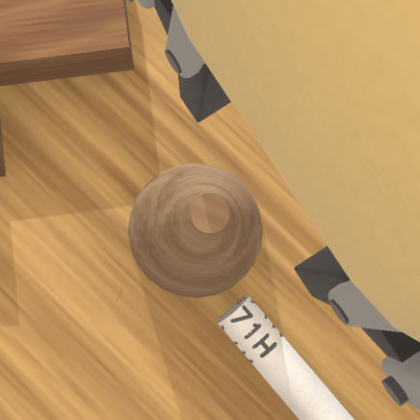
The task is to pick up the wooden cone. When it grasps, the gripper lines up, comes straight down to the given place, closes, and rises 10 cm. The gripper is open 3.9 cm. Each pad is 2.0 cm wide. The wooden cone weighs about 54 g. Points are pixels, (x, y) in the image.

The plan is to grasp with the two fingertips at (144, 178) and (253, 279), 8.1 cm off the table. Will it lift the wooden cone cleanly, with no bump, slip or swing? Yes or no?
Yes
